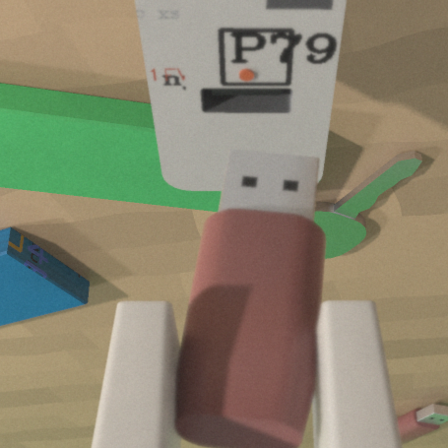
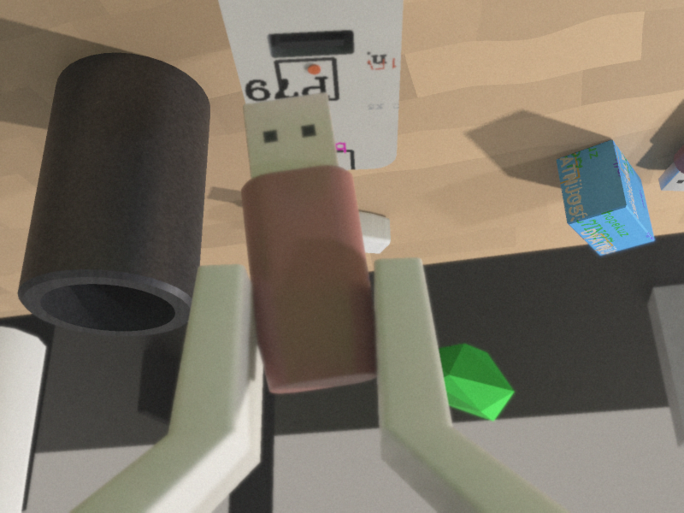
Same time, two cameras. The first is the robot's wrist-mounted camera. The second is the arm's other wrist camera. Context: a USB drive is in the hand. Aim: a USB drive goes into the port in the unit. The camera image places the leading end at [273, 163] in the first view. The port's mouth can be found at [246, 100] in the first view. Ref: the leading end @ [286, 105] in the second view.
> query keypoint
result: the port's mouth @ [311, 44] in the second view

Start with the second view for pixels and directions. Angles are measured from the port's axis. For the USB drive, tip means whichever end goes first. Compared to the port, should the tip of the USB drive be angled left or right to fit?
Right.

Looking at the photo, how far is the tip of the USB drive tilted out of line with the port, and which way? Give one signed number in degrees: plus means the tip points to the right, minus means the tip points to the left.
-7°

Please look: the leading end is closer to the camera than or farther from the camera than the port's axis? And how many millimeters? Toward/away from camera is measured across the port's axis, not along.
Farther, 0.5 mm

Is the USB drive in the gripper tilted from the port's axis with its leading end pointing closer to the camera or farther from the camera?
Closer

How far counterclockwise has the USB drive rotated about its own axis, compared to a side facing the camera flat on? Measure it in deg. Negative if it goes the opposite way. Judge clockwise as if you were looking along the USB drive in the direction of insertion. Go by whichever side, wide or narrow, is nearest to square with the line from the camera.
2

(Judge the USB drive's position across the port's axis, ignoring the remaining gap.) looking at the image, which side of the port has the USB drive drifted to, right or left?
left

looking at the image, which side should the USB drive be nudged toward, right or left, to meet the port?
right
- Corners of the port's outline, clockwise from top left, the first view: [200, 87], [293, 88], [291, 113], [201, 112]
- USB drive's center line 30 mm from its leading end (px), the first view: [248, 355]
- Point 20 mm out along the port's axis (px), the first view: [247, 222]
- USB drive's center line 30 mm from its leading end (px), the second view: [313, 308]
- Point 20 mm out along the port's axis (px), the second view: [311, 158]
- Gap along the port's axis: 10.9 mm
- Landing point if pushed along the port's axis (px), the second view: [287, 46]
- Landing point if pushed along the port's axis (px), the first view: [272, 100]

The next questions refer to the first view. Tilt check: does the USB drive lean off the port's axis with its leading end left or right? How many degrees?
Right, 6°

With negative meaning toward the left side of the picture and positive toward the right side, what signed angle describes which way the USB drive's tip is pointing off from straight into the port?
+6°
